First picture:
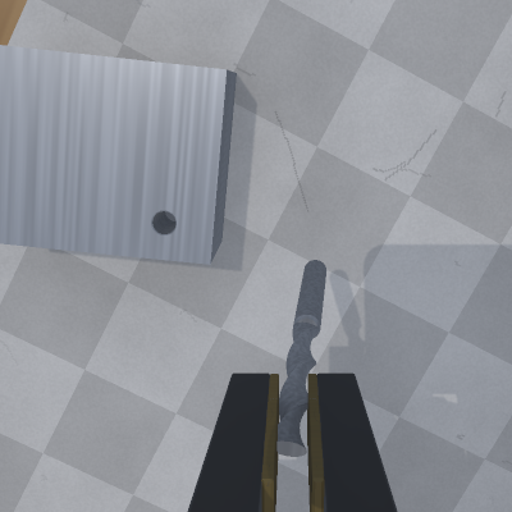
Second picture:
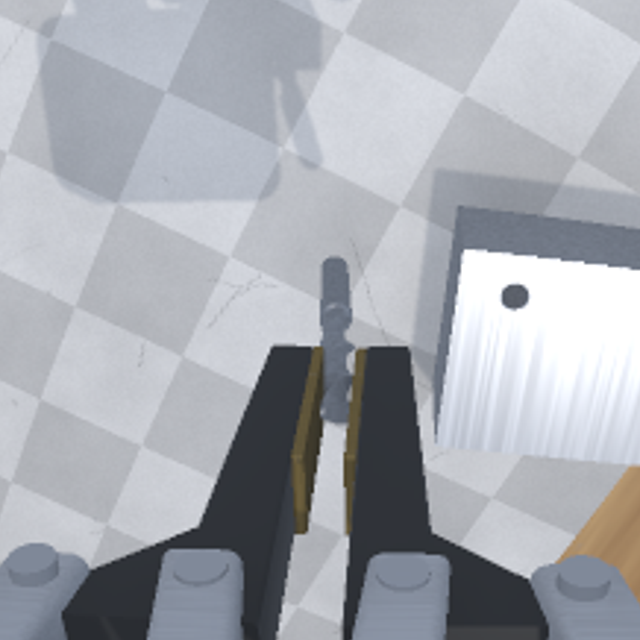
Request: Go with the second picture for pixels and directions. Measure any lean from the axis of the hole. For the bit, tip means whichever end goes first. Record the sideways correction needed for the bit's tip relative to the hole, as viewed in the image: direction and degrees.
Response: Right, 5°
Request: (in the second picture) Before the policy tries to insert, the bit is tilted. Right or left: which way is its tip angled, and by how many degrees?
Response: Left, 5 degrees
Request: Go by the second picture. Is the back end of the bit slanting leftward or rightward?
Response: It slants rightward.
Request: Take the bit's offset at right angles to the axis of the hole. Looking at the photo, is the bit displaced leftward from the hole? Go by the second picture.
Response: Yes
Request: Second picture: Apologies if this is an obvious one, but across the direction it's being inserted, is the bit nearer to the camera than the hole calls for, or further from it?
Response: nearer
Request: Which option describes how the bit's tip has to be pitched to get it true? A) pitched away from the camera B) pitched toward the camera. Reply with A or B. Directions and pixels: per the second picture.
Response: B
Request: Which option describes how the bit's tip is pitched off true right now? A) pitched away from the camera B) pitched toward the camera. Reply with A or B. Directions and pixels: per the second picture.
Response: A
